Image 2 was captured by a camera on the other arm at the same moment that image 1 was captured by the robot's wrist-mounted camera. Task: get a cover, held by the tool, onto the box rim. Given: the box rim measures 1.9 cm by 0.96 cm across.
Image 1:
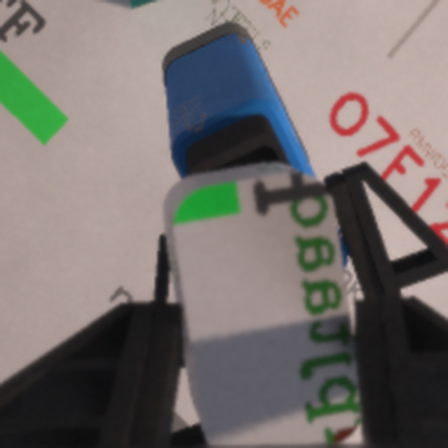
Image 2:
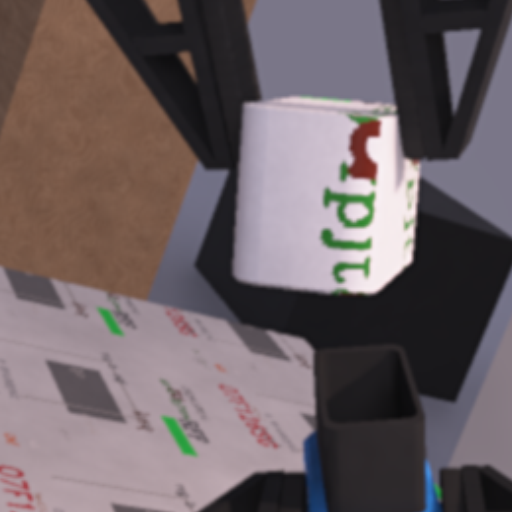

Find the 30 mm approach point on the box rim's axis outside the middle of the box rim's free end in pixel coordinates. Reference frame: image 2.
(356, 84)
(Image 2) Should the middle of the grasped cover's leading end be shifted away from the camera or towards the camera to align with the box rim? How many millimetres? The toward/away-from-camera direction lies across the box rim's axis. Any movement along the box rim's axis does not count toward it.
0.6 mm away
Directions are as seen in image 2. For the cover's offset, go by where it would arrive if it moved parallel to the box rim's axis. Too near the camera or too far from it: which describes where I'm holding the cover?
Too near the camera.
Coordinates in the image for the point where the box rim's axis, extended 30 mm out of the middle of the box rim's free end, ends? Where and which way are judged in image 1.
(298, 339)
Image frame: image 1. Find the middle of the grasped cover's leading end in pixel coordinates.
(248, 291)
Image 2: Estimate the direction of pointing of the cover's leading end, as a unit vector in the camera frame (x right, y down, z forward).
[-0.08, 0.98, 0.17]
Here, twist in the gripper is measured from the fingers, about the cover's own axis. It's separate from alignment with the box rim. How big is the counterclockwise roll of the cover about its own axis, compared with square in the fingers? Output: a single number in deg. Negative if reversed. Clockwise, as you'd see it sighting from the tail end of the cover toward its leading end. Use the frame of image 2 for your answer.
8
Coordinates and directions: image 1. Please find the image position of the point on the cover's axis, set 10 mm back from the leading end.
(261, 307)
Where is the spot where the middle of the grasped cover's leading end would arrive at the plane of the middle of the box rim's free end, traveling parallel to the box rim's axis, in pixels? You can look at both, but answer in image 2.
(332, 387)
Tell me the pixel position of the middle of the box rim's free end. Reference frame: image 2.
(365, 383)
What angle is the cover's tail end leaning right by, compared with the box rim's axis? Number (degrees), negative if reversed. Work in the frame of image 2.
6
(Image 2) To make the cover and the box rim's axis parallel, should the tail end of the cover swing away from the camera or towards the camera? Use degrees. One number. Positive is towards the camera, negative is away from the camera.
9
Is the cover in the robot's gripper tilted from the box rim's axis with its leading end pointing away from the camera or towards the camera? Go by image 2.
Towards
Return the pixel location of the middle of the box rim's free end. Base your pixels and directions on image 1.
(268, 233)
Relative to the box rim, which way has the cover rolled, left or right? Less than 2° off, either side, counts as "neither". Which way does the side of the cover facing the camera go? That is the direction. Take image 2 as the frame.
Left
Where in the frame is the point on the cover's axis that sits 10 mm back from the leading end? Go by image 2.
(334, 165)
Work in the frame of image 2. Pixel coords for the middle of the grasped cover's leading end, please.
(327, 269)
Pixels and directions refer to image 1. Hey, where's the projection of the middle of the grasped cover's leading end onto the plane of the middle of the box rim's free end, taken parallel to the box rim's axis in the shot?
(239, 251)
